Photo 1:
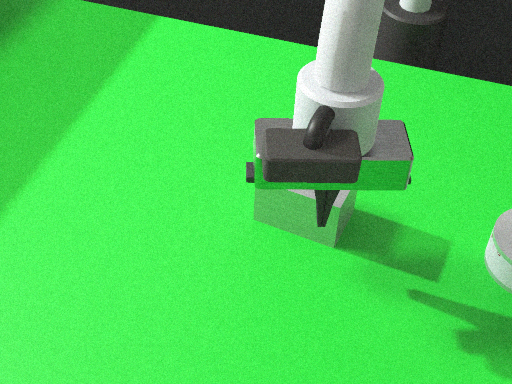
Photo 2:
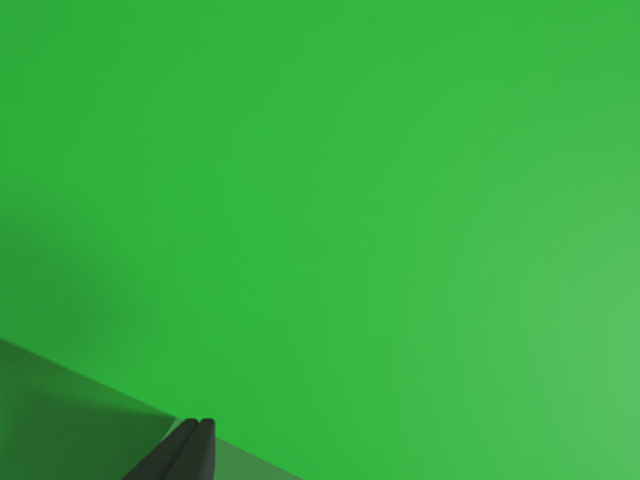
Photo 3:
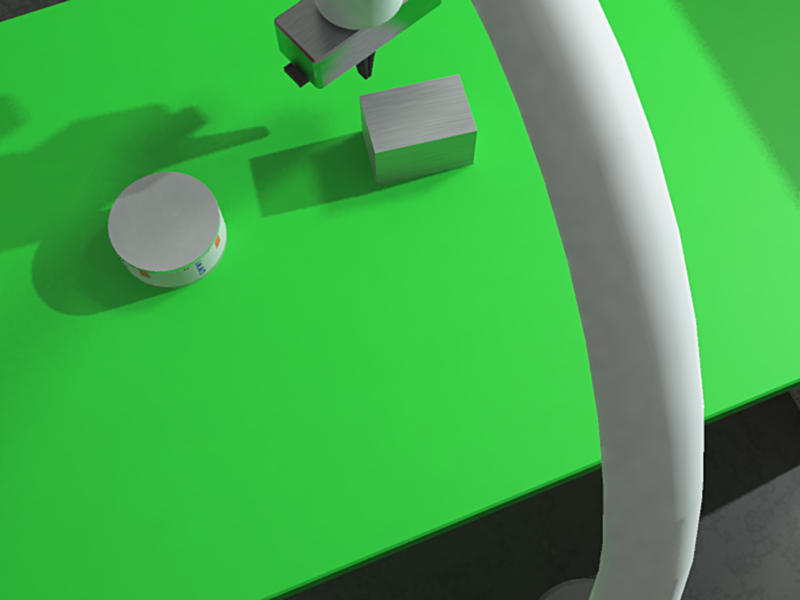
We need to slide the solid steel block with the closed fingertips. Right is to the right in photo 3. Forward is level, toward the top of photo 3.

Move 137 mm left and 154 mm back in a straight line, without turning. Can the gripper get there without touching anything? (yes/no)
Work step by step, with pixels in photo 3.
Path of the gripper's tip: (364, 74) to (177, 249)
Height above the table: 47 mm to 47 mm
Nothing is in the way.
Answer: yes
